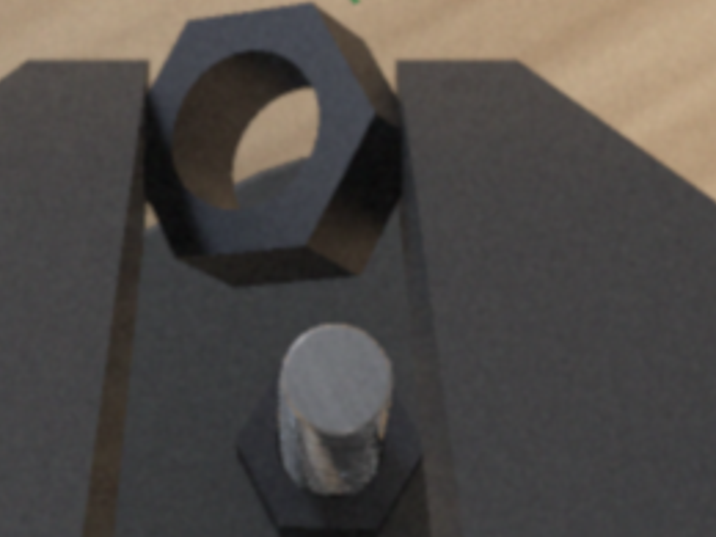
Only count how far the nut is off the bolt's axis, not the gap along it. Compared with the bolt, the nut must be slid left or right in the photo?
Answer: Right

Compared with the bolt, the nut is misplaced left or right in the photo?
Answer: Left

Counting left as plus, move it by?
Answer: -2.2 mm

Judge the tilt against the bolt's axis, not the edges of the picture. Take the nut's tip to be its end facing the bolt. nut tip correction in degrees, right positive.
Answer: -27

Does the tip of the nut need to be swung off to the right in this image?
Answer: No.
